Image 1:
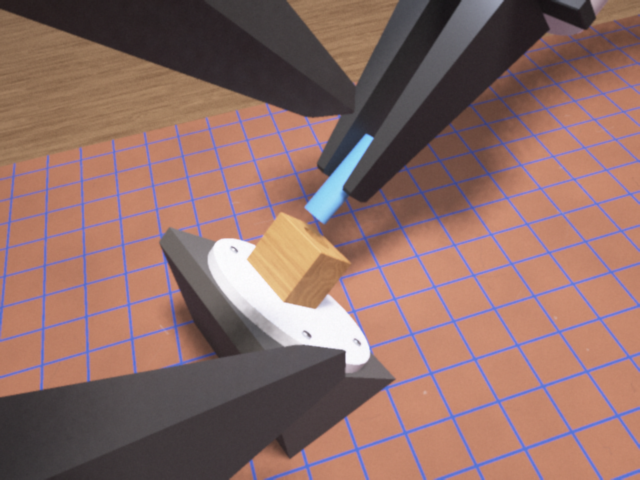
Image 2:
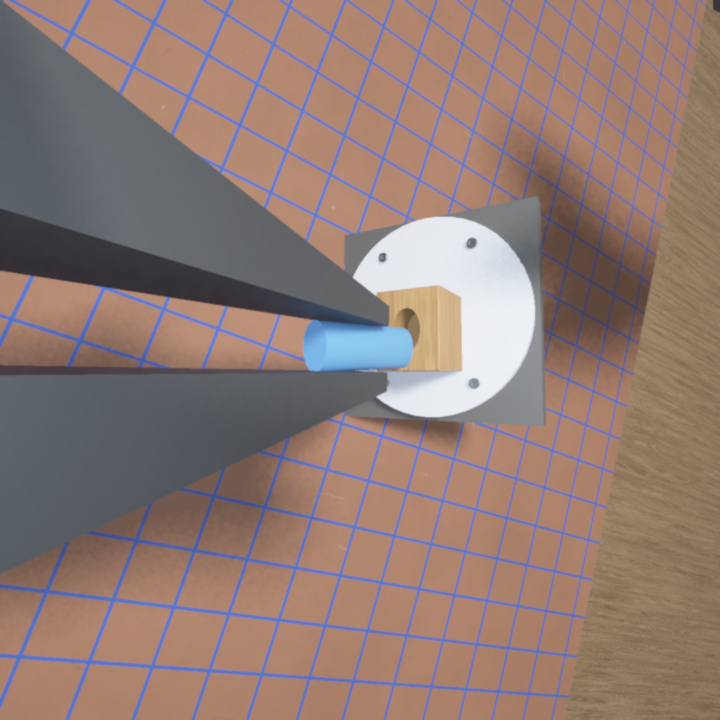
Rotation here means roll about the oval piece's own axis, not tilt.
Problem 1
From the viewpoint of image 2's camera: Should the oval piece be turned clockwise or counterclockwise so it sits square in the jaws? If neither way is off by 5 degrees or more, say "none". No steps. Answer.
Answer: none
